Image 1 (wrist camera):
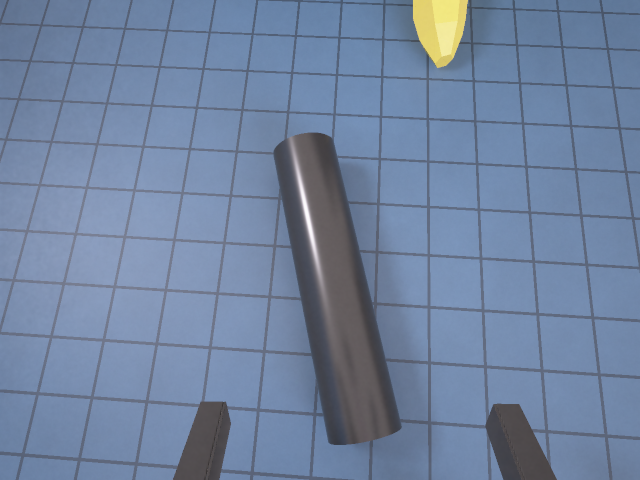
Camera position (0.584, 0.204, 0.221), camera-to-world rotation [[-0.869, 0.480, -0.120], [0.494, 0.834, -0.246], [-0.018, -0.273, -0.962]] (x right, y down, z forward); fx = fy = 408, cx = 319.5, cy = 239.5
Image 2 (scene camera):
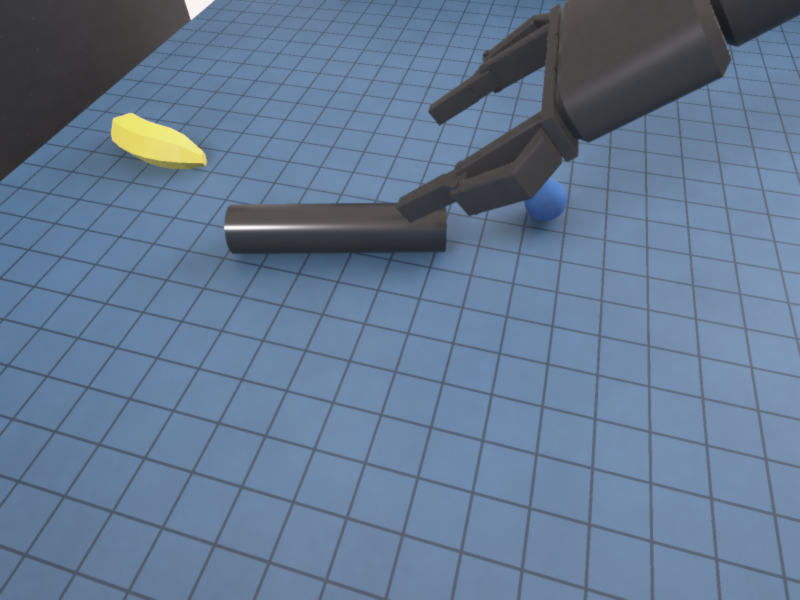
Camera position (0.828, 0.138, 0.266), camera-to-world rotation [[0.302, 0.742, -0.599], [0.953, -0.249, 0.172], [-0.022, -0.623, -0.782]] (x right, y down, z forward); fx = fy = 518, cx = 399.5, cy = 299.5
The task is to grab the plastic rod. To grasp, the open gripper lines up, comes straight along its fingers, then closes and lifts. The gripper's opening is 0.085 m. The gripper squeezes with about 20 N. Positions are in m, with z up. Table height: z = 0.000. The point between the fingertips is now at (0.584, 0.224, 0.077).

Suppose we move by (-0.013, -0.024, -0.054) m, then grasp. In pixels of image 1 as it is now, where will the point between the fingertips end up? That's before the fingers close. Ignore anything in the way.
(347, 336)

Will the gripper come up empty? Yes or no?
No

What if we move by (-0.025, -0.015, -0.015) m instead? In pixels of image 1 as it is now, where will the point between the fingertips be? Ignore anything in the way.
(390, 335)

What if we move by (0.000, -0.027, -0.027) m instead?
(319, 343)

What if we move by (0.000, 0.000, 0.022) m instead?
(363, 424)

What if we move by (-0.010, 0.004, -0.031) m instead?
(378, 399)
